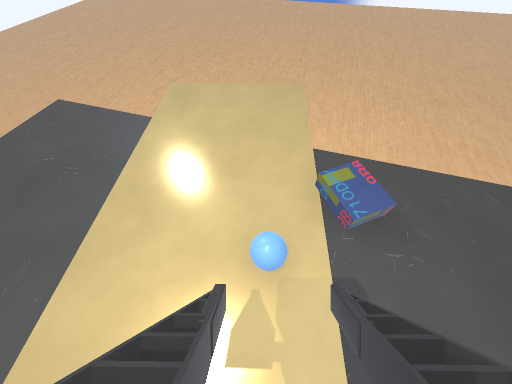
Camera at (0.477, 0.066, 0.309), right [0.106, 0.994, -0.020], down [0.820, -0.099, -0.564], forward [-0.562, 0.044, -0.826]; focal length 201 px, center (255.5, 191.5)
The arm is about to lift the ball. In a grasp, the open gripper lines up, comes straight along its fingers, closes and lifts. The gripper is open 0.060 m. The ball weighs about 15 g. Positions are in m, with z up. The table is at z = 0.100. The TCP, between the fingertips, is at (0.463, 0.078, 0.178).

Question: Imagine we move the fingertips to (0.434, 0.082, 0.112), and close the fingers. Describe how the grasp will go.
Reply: A finger catches its edge, and pushes it aside.
